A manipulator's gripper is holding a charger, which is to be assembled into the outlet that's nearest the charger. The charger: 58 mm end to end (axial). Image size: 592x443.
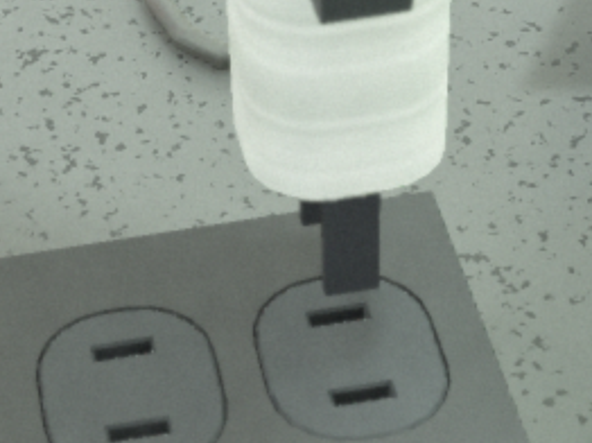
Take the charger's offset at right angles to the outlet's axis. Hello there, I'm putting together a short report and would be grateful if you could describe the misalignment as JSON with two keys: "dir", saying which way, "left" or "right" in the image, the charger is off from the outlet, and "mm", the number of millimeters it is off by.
{"dir": "left", "mm": 1.4}
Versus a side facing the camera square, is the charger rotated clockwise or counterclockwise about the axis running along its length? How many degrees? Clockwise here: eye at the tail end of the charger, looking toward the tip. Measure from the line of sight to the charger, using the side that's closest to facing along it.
12 deg counterclockwise
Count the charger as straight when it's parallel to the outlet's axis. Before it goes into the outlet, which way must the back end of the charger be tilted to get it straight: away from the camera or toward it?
The back end must be tilted 3° toward the camera.
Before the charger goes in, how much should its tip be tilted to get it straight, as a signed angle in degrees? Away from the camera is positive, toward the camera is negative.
+3°
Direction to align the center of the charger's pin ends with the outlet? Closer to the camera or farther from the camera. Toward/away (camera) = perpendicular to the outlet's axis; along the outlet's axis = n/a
closer
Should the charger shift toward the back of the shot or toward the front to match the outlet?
Toward the front
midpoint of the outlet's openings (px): [349, 353]
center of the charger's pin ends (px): [338, 254]
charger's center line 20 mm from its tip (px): [337, 117]
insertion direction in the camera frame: [0.07, 0.70, 0.71]
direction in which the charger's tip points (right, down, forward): [0.08, 0.74, 0.67]
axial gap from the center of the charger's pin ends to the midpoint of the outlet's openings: 7.8 mm
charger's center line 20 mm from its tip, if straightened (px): [339, 123]
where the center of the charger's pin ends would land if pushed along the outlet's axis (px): [338, 301]
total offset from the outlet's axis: 8.5 mm
